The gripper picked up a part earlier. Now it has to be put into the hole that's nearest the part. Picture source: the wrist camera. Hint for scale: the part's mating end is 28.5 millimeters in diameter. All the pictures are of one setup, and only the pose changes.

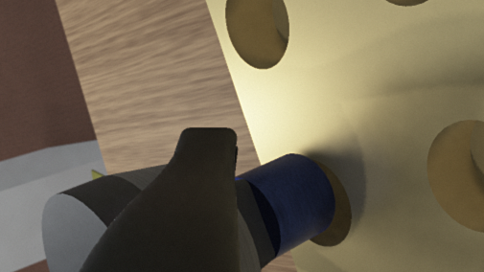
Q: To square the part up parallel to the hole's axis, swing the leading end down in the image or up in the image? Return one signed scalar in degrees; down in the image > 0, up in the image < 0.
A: +2

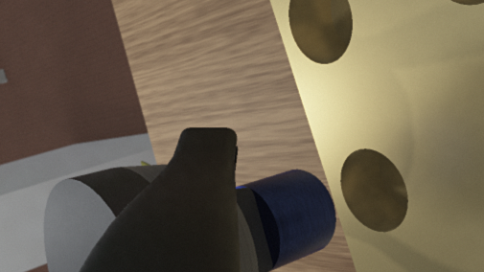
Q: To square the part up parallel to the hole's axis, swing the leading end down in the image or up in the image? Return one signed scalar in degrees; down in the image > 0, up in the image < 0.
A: -3

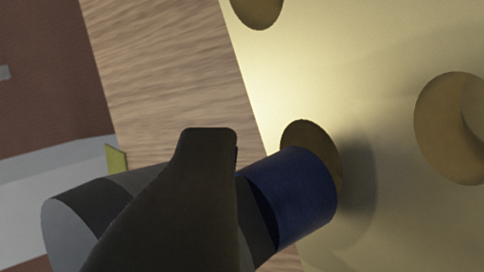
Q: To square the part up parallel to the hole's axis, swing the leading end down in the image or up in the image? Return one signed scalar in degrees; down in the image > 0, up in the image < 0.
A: +5

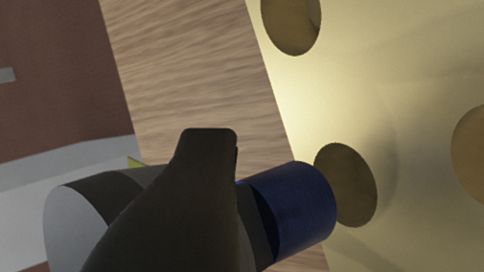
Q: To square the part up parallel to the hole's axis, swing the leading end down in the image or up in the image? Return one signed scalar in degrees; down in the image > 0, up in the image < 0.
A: 0

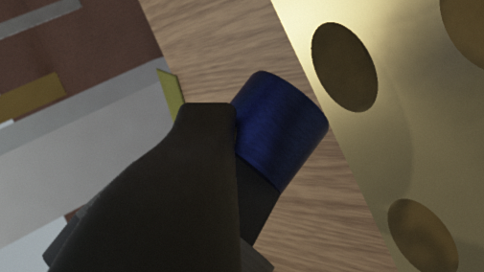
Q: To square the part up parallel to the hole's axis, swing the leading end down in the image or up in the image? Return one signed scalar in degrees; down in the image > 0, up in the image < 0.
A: +23
